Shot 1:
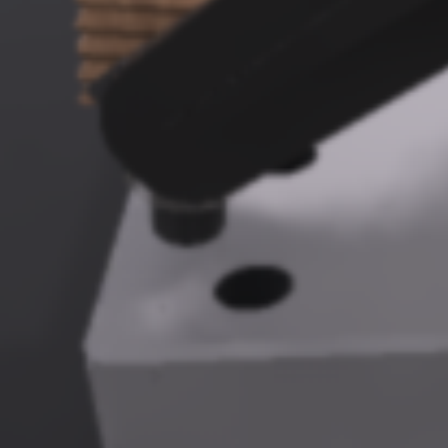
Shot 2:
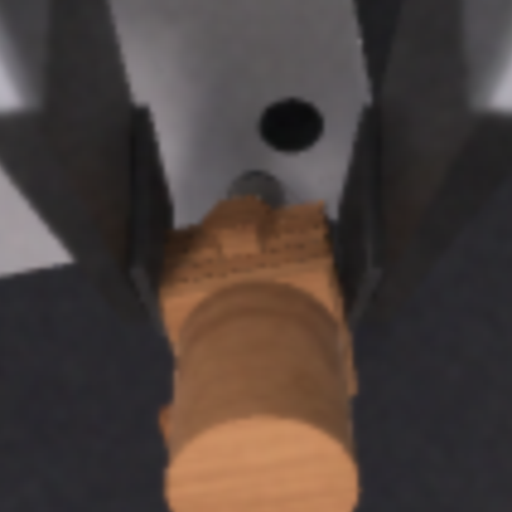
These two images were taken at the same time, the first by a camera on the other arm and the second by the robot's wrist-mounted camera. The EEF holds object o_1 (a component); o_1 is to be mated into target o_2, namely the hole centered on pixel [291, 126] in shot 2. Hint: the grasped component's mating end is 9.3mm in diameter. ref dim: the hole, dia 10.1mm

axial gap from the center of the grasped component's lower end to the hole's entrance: 4.7 mm
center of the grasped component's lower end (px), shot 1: (188, 226)

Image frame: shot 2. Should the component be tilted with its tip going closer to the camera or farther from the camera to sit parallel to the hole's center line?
closer

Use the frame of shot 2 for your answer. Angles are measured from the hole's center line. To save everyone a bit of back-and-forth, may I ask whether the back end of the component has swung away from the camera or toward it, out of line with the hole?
Toward
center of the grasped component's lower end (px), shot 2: (256, 196)
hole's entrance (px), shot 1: (253, 287)
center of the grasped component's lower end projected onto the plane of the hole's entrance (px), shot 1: (193, 257)
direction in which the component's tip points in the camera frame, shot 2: [-0.01, -0.65, 0.76]

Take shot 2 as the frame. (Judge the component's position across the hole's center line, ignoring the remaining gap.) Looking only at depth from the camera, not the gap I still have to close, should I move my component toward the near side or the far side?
Toward the near side.

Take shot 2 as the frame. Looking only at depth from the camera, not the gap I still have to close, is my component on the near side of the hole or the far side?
It's on the far side.
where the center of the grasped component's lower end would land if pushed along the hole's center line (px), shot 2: (256, 178)
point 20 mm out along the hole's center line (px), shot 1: (233, 149)

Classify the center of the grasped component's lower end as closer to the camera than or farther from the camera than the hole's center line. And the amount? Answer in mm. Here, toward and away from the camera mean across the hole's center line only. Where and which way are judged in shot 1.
farther, 9.0 mm

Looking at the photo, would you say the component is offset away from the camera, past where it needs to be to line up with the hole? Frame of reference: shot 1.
Yes
